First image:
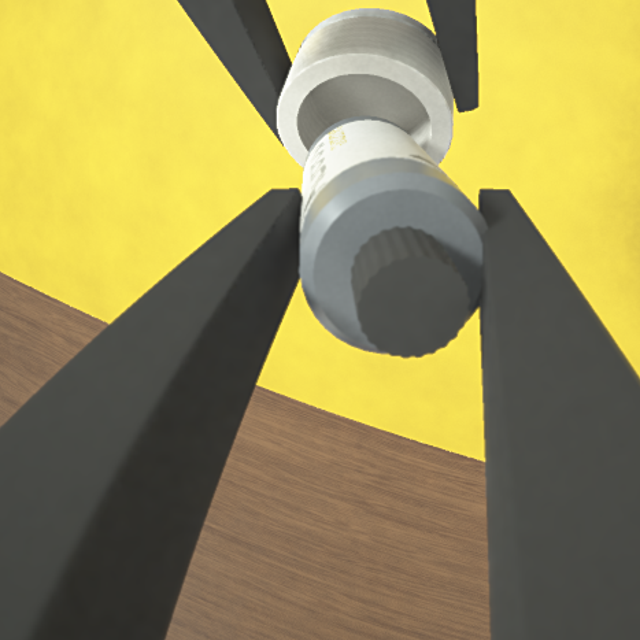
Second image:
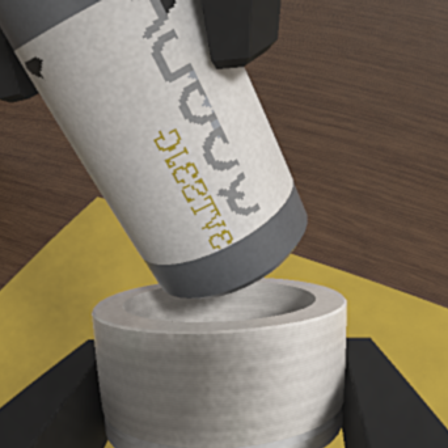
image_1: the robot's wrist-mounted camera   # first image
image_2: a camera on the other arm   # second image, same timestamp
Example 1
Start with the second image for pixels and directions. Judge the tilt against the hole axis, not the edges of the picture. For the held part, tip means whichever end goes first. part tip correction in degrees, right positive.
-23

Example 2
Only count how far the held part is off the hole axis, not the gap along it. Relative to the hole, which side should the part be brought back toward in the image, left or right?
Left

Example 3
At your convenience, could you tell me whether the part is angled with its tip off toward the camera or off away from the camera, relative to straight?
Away

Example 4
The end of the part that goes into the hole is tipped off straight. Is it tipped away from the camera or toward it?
away

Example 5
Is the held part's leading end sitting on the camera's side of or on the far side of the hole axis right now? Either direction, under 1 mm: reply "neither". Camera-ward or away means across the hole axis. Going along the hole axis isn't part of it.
far side
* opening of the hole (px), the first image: (363, 129)
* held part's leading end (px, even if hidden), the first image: (363, 174)
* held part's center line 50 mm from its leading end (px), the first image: (388, 241)
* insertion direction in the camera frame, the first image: [0.02, -0.78, 0.62]
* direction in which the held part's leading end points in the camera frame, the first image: [-0.22, -0.36, 0.91]
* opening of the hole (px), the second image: (219, 298)
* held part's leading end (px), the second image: (234, 251)
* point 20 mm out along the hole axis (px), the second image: (216, 184)
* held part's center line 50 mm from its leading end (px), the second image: (105, 7)
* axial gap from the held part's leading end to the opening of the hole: 7 mm
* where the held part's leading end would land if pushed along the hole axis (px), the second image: (235, 289)
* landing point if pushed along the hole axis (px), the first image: (366, 155)
